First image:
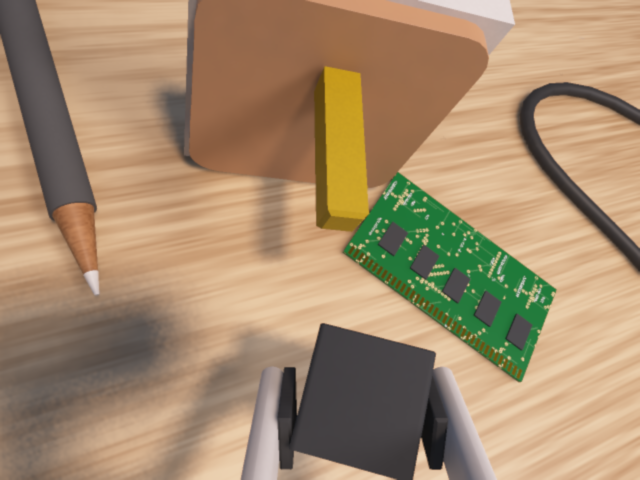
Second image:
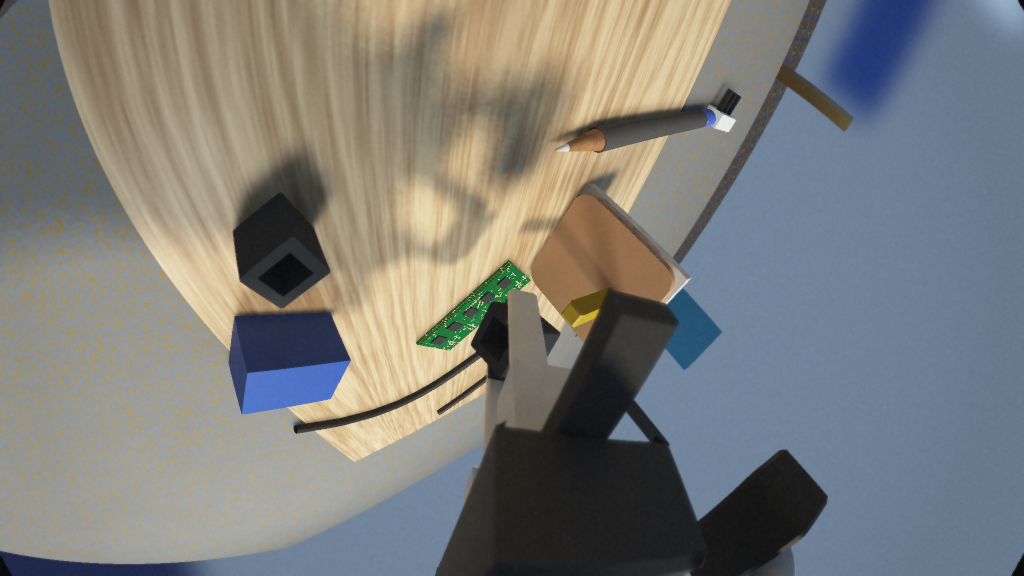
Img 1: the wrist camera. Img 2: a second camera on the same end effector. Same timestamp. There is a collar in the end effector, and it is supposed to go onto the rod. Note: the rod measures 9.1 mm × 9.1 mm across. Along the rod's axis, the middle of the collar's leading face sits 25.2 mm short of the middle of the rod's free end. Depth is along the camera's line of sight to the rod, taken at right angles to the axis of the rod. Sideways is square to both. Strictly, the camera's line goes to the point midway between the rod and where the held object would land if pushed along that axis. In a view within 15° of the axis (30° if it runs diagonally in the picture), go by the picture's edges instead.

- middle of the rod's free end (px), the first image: (341, 224)
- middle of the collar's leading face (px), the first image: (373, 339)
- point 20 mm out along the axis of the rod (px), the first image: (345, 315)
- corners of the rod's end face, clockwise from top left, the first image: (331, 215), (363, 219), (351, 231), (321, 228)
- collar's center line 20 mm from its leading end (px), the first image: (349, 446)
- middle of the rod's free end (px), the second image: (571, 314)
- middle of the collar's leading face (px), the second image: (532, 339)
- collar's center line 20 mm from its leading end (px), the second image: (498, 338)
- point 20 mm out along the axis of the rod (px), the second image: (543, 325)
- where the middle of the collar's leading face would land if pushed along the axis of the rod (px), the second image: (568, 324)
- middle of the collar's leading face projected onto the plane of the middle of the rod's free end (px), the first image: (366, 222)
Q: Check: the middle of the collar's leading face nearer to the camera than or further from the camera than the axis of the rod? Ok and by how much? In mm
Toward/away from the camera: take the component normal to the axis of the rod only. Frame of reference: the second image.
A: further, 3.7 mm
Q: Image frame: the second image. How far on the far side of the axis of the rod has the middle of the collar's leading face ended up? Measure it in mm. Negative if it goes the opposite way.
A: 3.7
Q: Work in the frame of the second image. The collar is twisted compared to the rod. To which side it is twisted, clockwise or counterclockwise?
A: Counterclockwise
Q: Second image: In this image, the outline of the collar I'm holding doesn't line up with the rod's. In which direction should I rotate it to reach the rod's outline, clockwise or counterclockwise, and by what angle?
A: Clockwise, 17°.
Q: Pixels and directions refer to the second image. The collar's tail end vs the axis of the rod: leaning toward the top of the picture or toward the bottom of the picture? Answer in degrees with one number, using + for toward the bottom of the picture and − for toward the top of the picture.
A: -15
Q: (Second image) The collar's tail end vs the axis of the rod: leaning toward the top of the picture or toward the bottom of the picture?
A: up
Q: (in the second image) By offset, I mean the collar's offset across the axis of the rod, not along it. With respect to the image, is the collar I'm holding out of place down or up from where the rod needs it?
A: down
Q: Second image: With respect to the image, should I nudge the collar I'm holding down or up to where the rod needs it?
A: up
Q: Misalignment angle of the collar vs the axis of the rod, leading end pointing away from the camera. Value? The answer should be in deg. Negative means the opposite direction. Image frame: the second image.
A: 8
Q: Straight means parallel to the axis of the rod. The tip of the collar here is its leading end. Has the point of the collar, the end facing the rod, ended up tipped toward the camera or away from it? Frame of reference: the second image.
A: Away from it
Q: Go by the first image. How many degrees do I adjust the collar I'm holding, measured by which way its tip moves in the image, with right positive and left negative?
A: -16°
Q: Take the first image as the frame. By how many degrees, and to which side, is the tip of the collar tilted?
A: 16° to the right
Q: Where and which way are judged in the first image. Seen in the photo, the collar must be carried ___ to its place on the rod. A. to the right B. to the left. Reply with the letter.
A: B
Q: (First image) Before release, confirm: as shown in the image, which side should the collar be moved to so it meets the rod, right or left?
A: Left
